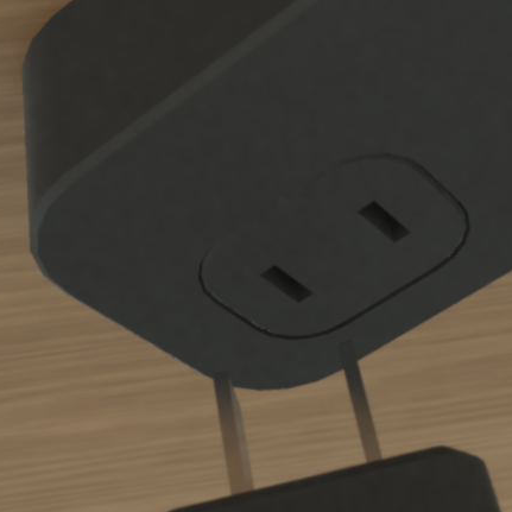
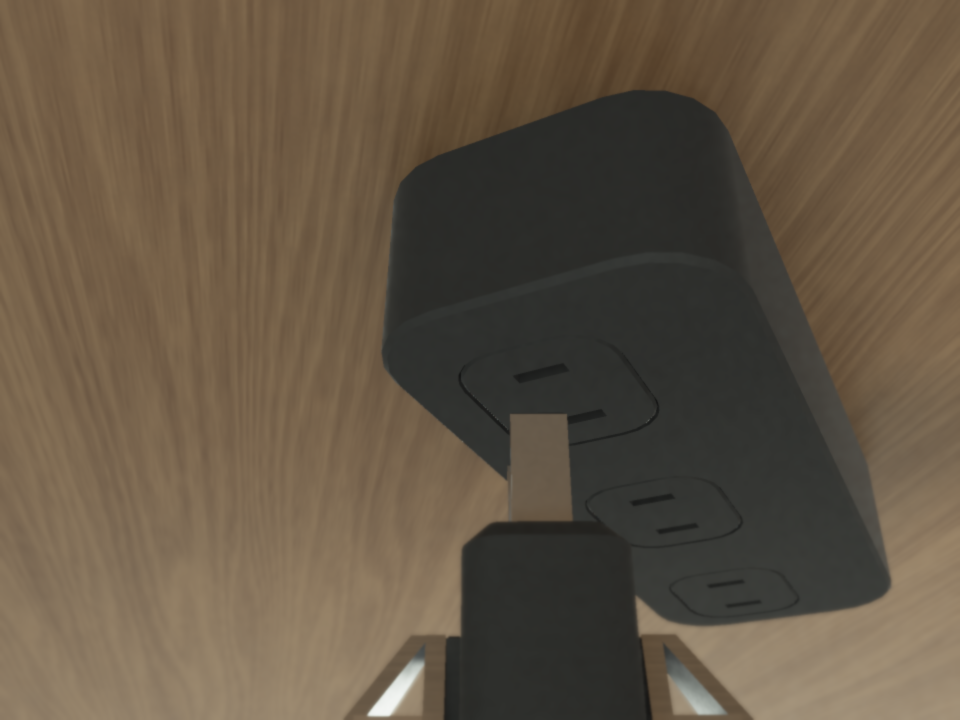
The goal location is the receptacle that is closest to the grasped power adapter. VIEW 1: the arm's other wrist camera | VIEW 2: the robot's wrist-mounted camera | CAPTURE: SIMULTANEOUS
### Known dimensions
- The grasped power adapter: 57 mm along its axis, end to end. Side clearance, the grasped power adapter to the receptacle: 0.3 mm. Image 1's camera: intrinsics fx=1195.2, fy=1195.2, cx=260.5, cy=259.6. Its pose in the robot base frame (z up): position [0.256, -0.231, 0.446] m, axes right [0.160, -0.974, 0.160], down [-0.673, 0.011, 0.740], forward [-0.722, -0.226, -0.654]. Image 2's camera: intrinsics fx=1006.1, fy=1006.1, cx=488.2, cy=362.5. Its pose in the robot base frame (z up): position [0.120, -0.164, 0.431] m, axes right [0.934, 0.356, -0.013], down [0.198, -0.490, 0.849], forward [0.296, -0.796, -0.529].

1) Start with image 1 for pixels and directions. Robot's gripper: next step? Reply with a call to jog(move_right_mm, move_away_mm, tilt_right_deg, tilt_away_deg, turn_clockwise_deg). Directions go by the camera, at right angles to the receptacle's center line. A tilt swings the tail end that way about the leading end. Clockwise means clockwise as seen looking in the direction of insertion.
jog(7.6, -3.9, 0, 1, -27)
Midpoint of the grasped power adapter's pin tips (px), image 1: (287, 373)
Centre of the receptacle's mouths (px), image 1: (334, 253)
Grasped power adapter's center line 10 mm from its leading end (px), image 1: (304, 456)
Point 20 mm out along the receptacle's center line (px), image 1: (377, 412)
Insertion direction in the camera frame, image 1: [-0.16, -0.74, 0.65]
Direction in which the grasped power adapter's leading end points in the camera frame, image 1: [-0.15, -0.73, 0.67]
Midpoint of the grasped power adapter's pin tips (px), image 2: (535, 441)
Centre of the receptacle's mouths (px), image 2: (561, 396)
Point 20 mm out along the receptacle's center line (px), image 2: (565, 542)
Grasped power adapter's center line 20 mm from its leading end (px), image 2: (541, 607)
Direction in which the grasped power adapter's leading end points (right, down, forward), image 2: [-0.01, -0.85, 0.53]
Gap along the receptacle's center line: 11 mm
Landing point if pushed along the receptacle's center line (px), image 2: (534, 364)
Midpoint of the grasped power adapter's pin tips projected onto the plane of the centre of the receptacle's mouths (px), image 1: (270, 294)
